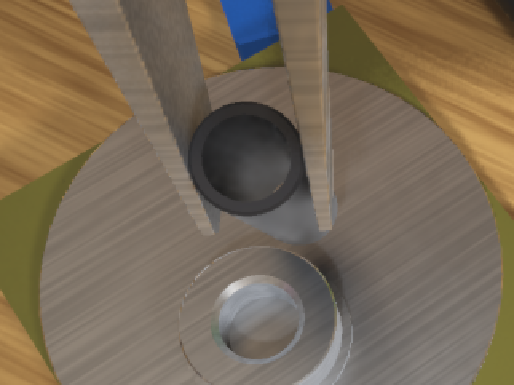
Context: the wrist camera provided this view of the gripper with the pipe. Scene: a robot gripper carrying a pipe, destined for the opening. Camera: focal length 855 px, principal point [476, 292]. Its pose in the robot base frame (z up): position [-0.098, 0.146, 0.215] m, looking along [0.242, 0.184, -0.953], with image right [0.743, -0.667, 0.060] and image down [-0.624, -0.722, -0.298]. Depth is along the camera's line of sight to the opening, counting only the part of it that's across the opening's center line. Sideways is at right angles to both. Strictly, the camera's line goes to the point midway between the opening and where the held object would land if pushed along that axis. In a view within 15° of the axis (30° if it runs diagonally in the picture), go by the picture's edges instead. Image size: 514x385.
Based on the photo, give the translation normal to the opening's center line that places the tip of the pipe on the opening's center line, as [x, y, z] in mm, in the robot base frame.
[-20.4, -11.4, 0.0]

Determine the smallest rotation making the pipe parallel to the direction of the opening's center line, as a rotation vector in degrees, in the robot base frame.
[-13, 10, 0]

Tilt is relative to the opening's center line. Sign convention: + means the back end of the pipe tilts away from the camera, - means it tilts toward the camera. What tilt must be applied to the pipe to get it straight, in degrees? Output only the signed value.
+15

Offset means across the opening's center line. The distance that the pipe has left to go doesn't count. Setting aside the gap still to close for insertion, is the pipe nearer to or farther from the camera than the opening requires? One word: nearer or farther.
farther

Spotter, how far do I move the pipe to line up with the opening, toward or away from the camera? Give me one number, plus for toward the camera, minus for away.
+16.1 mm

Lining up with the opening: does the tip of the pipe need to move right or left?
Left

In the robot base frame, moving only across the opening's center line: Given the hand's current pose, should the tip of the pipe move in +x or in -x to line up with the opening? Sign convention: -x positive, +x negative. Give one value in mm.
20.4

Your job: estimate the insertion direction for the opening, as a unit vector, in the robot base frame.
[0.00, 0.00, -1.00]

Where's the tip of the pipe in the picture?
[298, 207]

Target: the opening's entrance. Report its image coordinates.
[257, 319]

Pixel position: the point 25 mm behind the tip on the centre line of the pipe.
[281, 191]

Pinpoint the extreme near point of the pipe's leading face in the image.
[316, 241]

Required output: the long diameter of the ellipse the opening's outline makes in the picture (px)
82

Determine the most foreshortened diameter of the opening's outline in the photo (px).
75

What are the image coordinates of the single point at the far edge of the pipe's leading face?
[281, 173]

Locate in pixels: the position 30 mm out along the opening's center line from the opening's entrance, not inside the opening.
[224, 271]

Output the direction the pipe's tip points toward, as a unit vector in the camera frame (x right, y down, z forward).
[-0.09, 0.01, 1.00]

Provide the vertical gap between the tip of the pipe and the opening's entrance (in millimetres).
5.5

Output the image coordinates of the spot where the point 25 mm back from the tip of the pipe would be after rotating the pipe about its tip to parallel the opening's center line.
[279, 151]

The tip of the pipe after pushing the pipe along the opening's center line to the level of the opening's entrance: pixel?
[302, 217]
